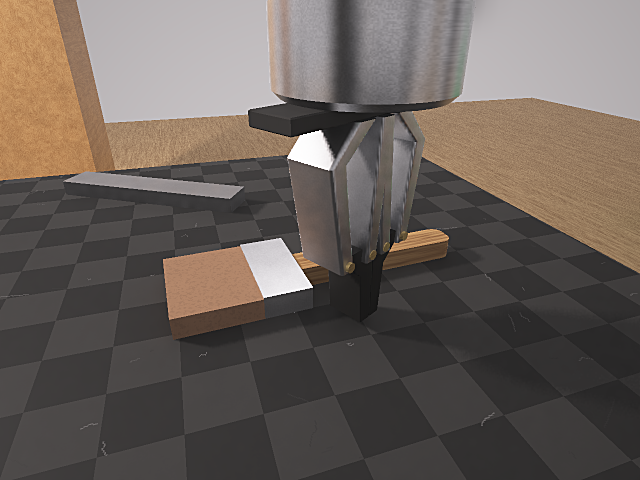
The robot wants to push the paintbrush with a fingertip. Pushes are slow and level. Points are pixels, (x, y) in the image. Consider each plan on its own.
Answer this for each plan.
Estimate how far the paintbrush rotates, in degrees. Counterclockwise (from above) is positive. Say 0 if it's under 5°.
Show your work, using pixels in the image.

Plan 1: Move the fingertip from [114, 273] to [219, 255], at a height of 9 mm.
Center of mass: [286, 271]
Looking along the push, its line passes 28 mm left of the center of mass.
Pushing on the left turns it clockwise.
Answer: -10

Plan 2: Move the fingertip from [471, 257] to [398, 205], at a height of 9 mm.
Center of mass: [286, 271]
Looking along the push, its line passes 107 mm right of the center of mass.
Pushing on the right turns it counterclockwise.
Answer: 27

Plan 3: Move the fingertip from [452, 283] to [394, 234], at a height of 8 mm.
Center of mass: [286, 271]
Looking along the push, its line passes 81 mm right of the center of mass.
Pushing on the right turns it counterclockwise.
Answer: 19

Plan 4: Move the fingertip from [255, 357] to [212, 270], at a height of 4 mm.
Center of mass: [286, 271]
Looking along the push, its line passes 37 mm left of the center of mass.
Pushing on the left turns it clockwise.
Answer: -33

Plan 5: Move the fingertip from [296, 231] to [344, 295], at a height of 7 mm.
Center of mass: [286, 271]
Looking along the push, its line passes 21 mm left of the center of mass.
Pushing on the left turns it clockwise.
Answer: -37
